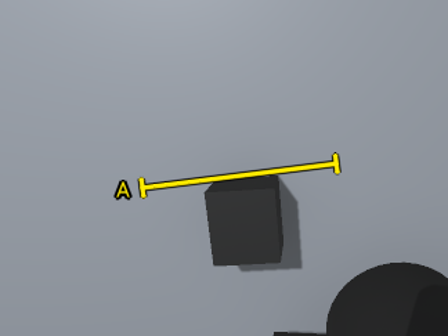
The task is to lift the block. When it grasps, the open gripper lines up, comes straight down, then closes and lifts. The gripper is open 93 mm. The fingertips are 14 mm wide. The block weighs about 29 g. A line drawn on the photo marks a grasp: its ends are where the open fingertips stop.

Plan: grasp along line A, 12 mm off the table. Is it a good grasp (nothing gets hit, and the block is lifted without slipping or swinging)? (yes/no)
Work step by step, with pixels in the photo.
Open fingertips: (142, 187) and (336, 163)
Way in: clear.
The fingers overlap it by 16 mm from their tips.
Width at the pads: 31 mm
Once gripped, the pads press on it head-on.
Weight: about 29 g
Center of mass: (247, 219), 17 mm horizontally from the middle of where it's gripped
The pads can hold that.
Answer: yes
